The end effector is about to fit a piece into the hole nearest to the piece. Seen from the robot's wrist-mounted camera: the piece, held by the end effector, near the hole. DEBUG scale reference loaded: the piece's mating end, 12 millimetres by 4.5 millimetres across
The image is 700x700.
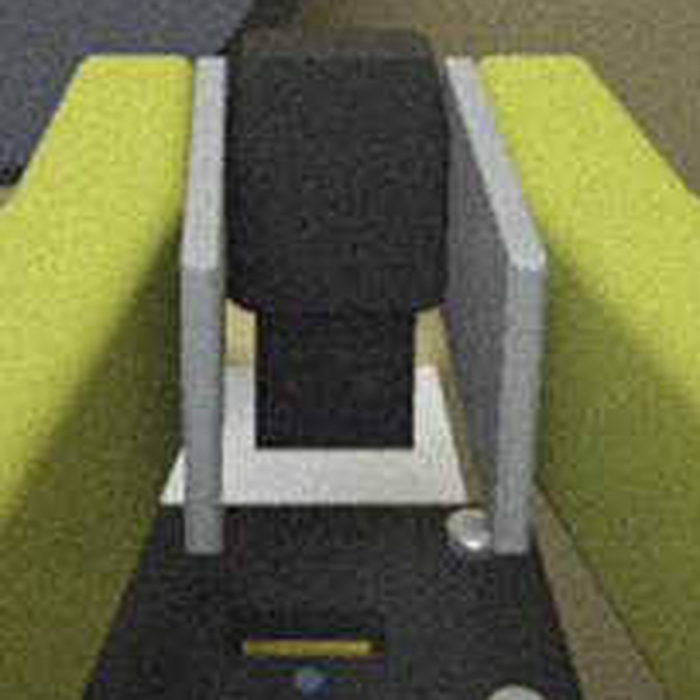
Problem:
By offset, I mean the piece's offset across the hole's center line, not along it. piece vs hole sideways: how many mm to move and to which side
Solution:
1.9 mm, left
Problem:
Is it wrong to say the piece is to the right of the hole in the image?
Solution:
No
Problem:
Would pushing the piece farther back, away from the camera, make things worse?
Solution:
Yes
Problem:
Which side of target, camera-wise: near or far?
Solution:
Far.
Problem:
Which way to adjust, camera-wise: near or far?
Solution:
Near.
